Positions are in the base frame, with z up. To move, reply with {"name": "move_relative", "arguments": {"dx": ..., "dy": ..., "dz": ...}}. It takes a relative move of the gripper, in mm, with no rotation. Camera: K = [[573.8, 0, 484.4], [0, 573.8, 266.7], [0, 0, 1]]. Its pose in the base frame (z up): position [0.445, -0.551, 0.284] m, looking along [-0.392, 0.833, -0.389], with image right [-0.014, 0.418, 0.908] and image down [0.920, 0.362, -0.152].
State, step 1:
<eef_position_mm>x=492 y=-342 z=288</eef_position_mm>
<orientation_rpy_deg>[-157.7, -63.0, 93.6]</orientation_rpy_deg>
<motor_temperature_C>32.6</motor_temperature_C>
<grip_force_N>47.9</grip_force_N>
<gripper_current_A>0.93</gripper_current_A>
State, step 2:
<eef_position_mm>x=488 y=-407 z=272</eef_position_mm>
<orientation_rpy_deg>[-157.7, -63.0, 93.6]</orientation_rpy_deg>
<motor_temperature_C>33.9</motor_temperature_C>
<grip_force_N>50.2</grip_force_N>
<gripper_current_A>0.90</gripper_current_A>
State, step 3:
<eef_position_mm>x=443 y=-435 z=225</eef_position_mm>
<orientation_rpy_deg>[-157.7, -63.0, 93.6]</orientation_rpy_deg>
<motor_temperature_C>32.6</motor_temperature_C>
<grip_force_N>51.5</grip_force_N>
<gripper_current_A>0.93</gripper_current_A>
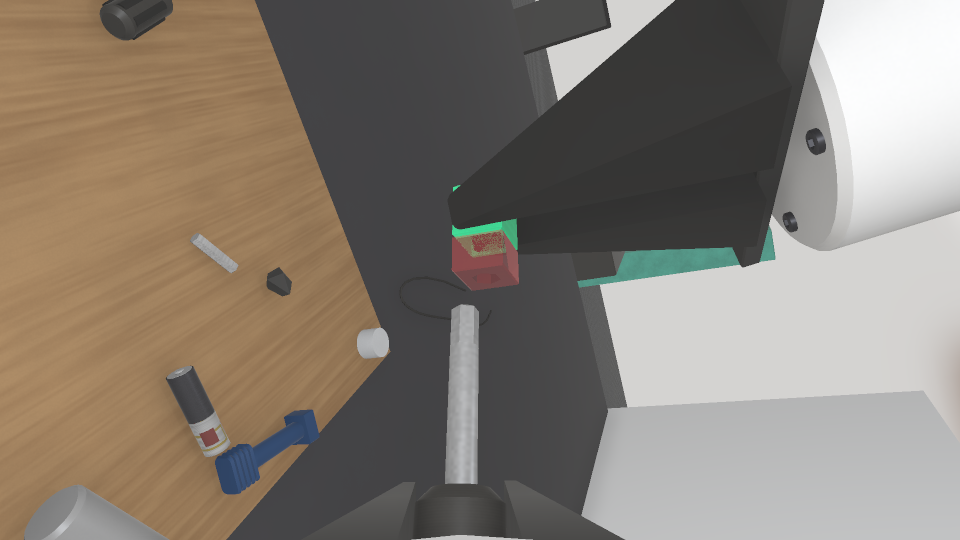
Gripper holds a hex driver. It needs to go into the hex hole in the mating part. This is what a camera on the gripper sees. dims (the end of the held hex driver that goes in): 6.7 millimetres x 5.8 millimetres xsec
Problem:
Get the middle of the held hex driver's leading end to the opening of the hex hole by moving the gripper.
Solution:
{"name": "move_relative", "arguments": {"dx": -7, "dy": 0, "dz": 6}}

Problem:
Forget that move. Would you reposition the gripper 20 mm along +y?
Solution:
{"name": "move_relative", "arguments": {"dx": 0, "dy": 20, "dz": 0}}

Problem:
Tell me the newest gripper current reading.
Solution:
0.93 A
